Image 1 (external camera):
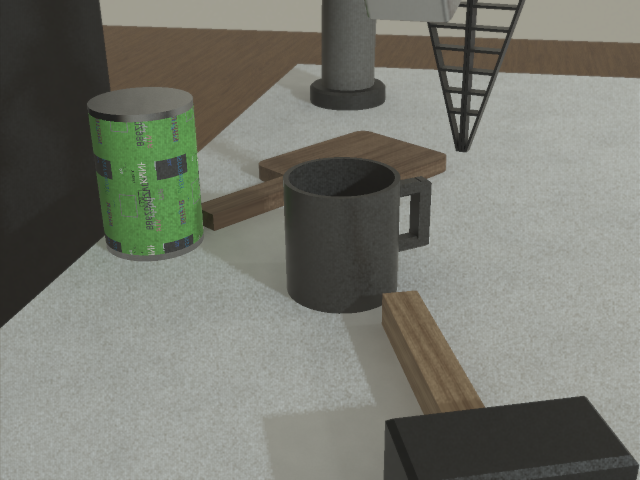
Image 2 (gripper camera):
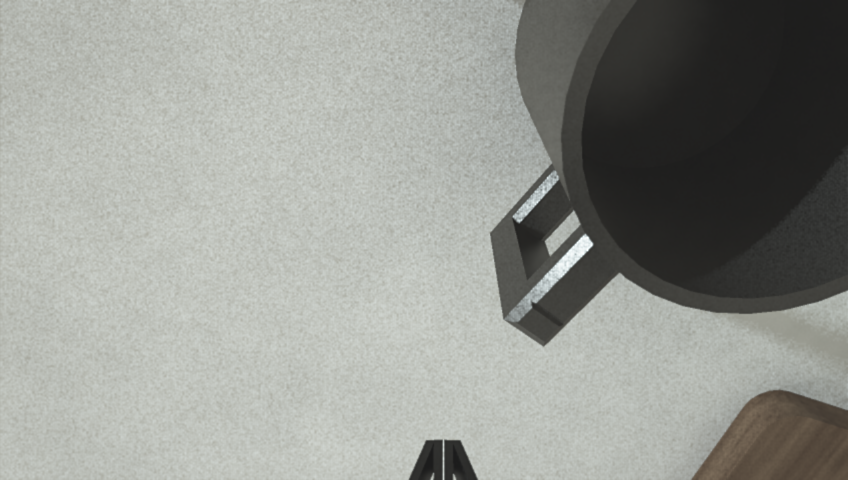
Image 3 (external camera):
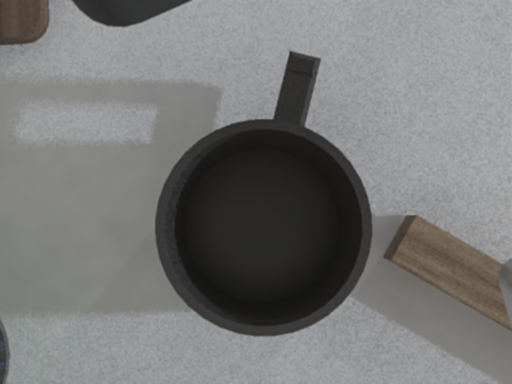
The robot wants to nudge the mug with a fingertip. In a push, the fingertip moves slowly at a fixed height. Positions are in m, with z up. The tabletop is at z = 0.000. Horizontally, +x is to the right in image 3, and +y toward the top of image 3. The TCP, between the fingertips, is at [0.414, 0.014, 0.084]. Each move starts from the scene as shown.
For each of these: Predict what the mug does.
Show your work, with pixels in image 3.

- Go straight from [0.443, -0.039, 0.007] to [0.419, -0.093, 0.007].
Center of mass: [265, 211]
Path: [382, 147] to [329, 269]
Looking along the push, its line passes 0.036 m left of the center of mass.
Pushing on the left turns it clockwise.
Answer: It slides, and turns clockwise by about 50° (seen from above).

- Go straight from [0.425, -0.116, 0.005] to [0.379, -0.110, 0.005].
Center of mass: [265, 211]
Path: [340, 319] to [236, 306]
Looking along the push, its line passes 0.043 m left of the center of mass.
Pushing on the left turns it clockwise.
Answer: It slides, and turns clockwise by about 25° (seen from above).
